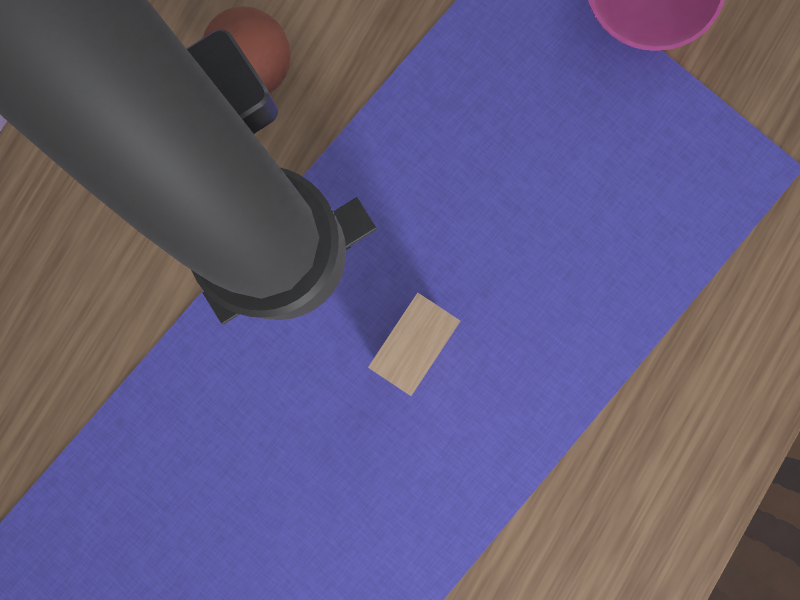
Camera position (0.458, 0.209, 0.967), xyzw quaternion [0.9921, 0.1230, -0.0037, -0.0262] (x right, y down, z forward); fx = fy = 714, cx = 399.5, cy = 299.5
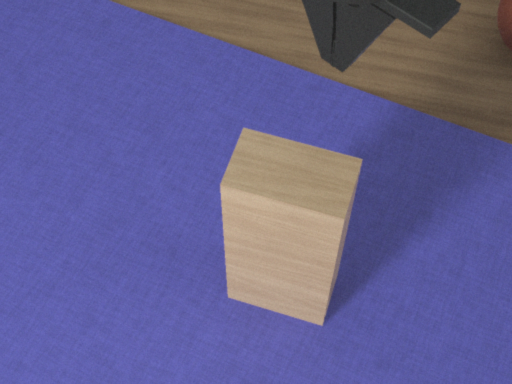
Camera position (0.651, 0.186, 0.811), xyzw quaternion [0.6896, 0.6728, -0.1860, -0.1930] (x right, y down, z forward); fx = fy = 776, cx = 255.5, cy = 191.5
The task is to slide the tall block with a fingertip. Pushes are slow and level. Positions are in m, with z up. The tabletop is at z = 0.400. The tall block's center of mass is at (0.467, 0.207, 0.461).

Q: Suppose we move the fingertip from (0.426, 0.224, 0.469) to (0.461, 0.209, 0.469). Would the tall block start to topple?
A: Yes
